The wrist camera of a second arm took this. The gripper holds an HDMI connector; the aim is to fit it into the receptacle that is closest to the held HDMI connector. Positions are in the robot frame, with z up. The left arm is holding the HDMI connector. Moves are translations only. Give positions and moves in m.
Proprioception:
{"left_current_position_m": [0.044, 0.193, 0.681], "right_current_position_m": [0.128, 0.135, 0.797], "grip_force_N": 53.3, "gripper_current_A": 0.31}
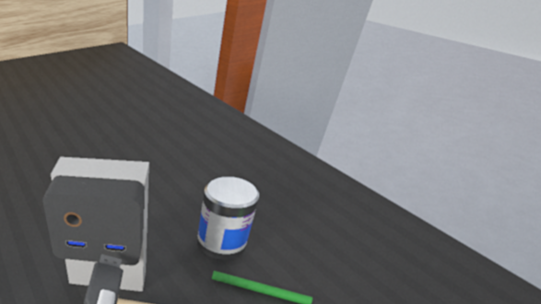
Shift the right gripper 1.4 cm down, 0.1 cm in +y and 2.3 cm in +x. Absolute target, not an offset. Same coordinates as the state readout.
[0.151, 0.136, 0.783]
